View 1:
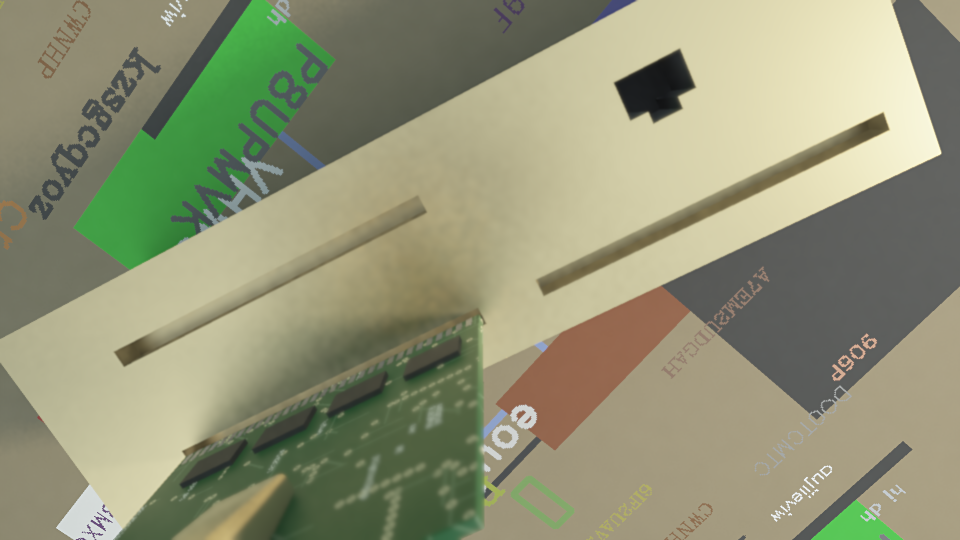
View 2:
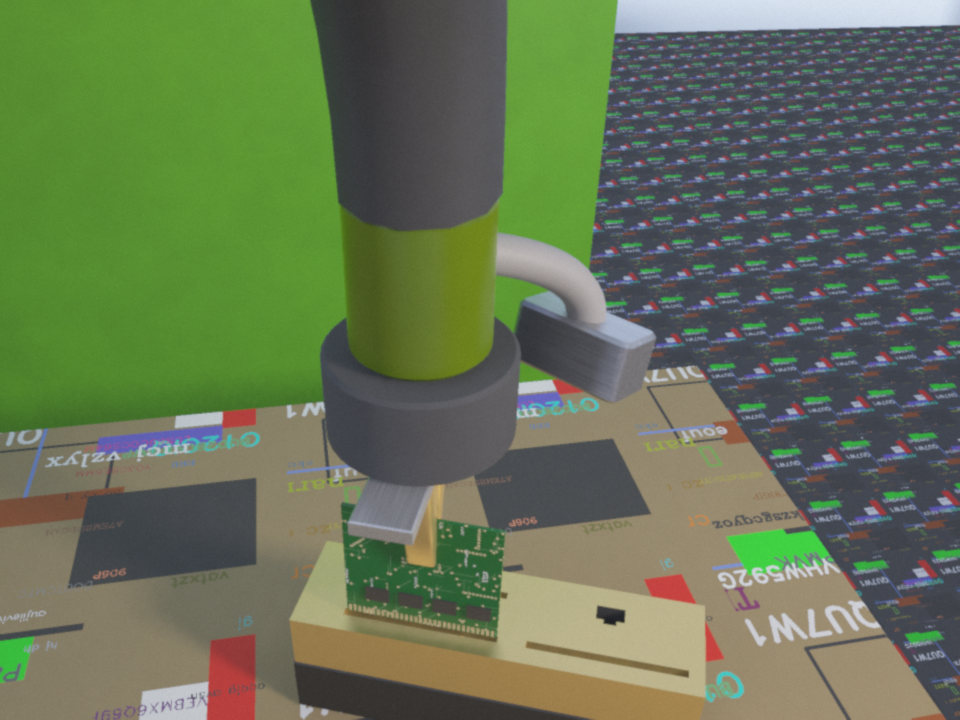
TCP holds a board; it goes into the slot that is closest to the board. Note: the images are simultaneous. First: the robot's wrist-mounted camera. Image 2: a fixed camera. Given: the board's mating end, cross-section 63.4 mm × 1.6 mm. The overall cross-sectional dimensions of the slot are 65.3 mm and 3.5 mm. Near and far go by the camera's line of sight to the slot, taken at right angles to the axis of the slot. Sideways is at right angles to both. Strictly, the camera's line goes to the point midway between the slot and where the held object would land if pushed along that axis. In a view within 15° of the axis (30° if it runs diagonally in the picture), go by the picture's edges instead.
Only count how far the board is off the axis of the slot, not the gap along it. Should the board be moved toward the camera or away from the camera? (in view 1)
away from the camera
